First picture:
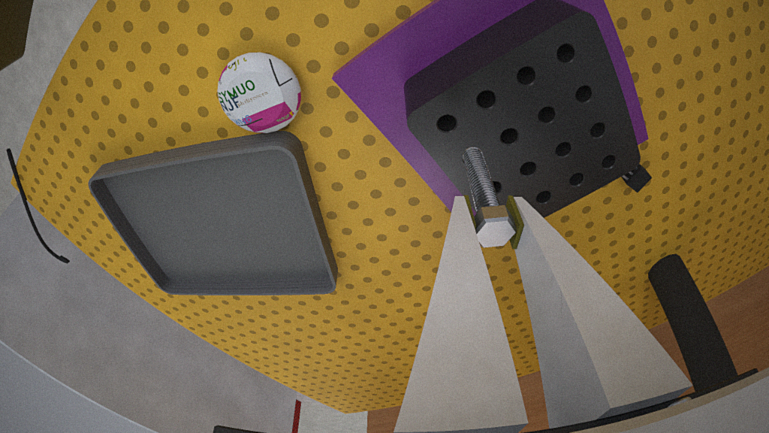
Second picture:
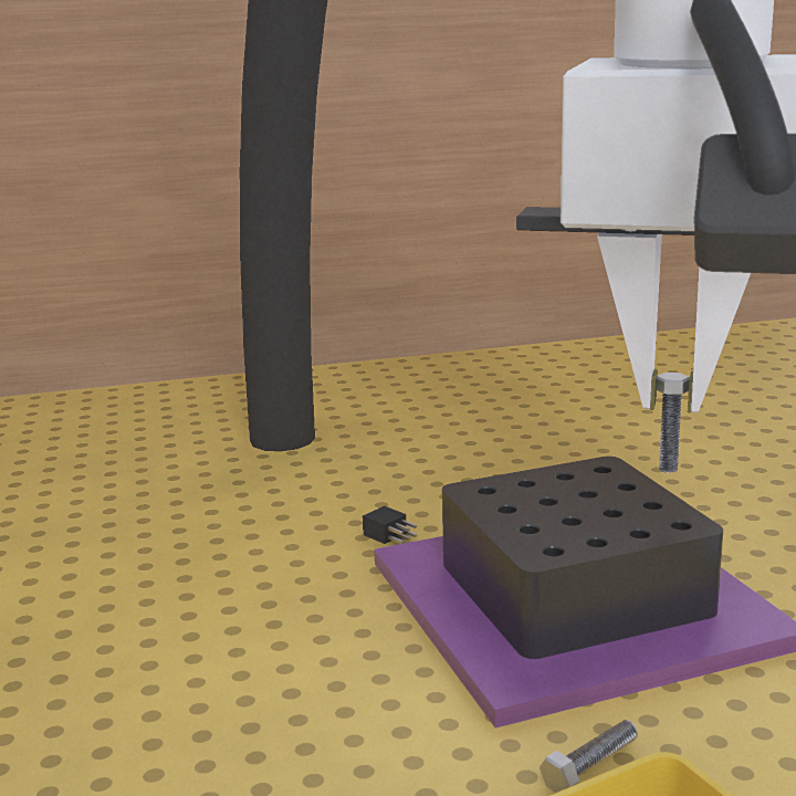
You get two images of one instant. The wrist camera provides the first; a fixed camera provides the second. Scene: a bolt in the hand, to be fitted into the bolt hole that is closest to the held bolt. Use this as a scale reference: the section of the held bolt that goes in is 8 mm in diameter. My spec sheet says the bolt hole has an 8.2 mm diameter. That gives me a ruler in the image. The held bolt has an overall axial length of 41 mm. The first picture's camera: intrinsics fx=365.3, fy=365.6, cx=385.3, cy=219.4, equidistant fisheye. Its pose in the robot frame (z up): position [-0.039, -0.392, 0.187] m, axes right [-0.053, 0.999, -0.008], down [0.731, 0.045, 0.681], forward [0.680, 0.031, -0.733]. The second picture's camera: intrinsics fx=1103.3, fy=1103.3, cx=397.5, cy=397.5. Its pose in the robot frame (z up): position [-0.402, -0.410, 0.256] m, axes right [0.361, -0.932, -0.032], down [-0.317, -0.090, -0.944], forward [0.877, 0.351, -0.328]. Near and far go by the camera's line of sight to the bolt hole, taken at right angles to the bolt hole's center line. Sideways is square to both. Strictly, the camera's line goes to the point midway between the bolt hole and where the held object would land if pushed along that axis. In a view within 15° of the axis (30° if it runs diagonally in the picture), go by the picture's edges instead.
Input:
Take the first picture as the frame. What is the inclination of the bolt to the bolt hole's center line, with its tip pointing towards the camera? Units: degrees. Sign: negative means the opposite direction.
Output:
2
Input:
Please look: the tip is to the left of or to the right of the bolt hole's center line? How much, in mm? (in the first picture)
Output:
6 mm right
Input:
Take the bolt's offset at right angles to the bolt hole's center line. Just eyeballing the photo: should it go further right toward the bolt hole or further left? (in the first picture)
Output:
It should go further left.
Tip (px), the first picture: (472, 155)
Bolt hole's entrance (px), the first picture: (447, 123)
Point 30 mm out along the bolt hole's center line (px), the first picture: (457, 162)
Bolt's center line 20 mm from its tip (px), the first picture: (482, 189)
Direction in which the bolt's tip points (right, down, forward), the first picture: [0.00, -0.71, 0.71]
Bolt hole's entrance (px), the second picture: (680, 525)
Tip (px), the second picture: (668, 469)
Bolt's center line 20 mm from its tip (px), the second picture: (670, 424)
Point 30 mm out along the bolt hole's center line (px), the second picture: (684, 459)
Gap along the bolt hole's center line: 25 mm
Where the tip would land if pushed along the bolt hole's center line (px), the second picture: (665, 523)
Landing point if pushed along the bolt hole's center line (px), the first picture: (461, 124)
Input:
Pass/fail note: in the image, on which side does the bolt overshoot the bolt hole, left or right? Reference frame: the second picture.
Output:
Left
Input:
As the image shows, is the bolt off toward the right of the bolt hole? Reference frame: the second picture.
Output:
No
